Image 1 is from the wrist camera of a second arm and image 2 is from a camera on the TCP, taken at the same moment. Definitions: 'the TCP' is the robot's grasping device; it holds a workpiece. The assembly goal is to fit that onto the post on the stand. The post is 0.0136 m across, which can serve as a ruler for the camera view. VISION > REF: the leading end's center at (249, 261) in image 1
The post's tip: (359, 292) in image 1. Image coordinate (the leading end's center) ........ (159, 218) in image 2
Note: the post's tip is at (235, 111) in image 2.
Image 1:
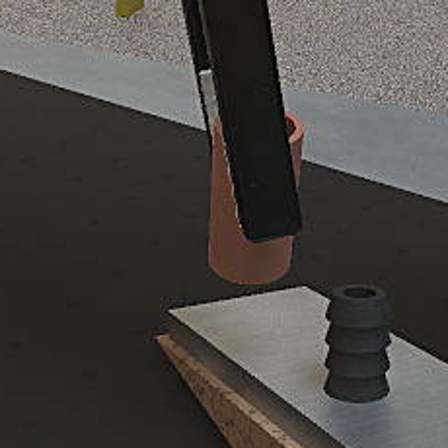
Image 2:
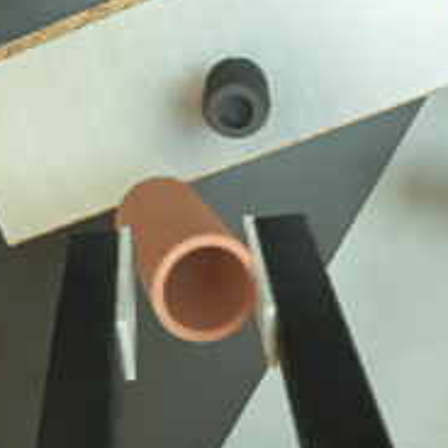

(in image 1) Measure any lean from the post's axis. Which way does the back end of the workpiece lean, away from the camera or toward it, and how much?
Toward the camera, 19 degrees.
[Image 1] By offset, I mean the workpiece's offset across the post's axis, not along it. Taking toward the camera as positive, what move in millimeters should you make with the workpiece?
11.3 mm
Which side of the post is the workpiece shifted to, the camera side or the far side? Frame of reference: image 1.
The far side, 11.3 mm.
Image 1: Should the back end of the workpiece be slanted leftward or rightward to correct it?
It should be slanted leftward.
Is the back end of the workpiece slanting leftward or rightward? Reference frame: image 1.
It slants rightward.
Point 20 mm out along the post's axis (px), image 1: (362, 194)
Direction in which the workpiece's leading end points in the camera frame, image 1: [-0.11, 0.80, 0.58]
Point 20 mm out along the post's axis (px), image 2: (234, 141)
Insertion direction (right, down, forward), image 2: [0.14, -0.17, 0.97]
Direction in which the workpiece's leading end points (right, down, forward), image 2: [-0.19, -0.13, 0.97]
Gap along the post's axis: 2.9 mm
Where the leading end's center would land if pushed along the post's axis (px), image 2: (160, 213)
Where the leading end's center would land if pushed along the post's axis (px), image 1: (249, 274)
